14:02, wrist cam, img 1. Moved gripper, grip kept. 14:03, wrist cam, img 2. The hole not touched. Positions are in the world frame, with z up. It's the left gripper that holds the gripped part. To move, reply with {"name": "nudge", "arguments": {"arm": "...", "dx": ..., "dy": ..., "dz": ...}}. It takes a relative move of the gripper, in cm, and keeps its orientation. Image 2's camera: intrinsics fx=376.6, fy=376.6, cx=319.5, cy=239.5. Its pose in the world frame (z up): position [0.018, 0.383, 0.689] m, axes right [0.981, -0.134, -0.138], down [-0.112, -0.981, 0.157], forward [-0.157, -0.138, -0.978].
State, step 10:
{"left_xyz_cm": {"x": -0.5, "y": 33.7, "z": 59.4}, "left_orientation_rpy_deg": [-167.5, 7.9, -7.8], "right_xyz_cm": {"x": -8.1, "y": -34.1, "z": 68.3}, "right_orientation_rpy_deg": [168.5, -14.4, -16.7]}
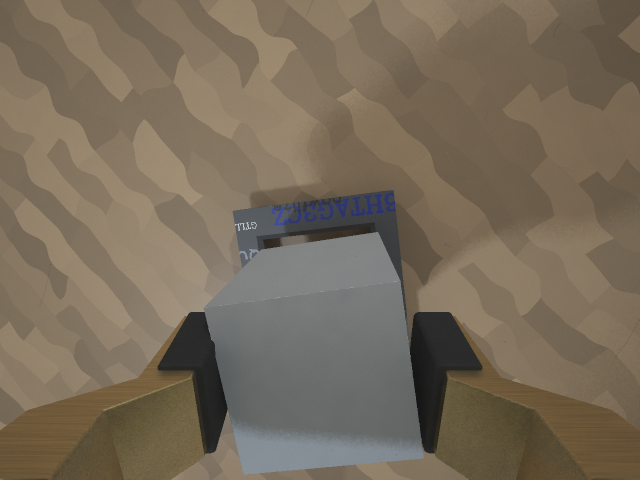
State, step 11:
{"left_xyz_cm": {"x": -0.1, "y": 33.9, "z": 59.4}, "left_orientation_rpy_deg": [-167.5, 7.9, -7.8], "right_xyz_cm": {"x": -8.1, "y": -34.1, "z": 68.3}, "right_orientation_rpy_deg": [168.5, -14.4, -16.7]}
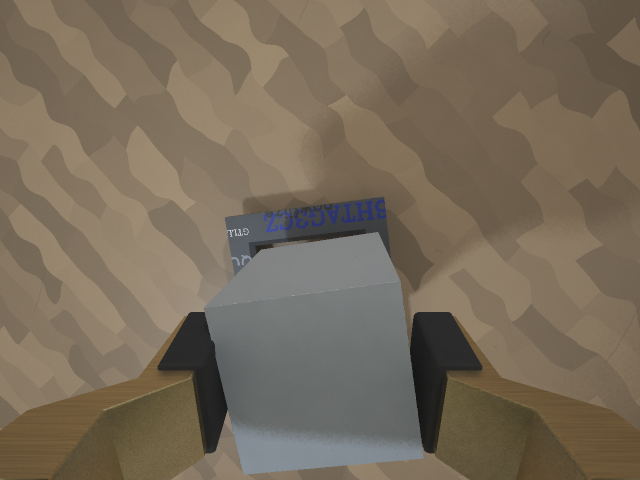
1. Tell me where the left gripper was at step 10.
{"x": -0.5, "y": 33.7, "z": 59.4}
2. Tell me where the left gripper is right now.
{"x": -0.1, "y": 33.9, "z": 59.4}
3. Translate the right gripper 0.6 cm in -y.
{"name": "nudge", "arguments": {"arm": "right", "dx": 0.0, "dy": -0.6, "dz": 0.0}}
